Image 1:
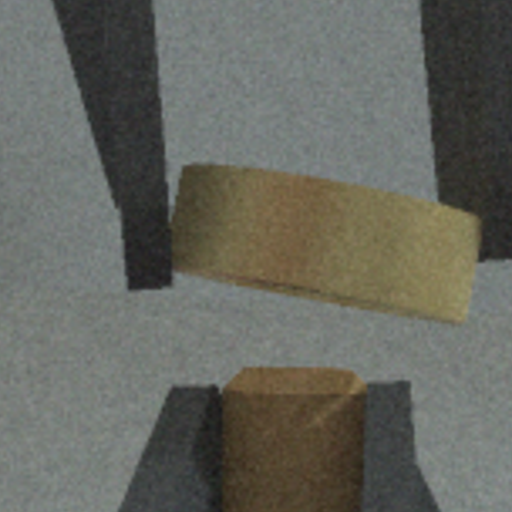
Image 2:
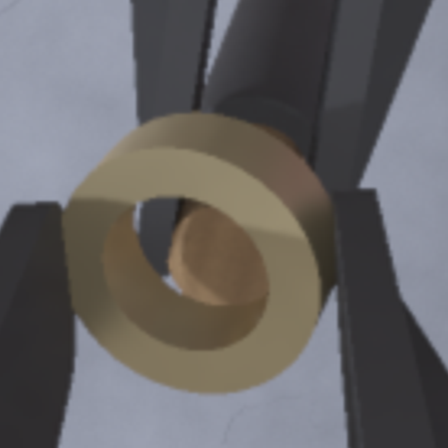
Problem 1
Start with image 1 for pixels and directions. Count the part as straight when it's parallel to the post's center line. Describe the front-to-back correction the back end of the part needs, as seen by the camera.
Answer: Leaning toward the camera
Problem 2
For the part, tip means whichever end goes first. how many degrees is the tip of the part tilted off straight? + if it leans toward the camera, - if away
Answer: +1.9°
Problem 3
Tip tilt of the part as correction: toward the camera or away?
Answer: As correction, the tip should be tilted 1.9° away from the camera.
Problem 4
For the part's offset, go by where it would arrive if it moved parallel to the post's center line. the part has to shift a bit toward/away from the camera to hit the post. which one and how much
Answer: away, 8.3 mm
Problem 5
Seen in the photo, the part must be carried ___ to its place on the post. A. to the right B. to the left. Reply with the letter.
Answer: B
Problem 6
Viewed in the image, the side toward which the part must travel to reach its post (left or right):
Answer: Left
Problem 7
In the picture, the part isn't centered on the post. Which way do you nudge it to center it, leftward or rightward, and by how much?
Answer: Leftward, 1.3 mm
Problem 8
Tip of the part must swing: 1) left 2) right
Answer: 2
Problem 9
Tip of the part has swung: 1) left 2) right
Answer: 1
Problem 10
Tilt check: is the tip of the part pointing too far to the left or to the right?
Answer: left
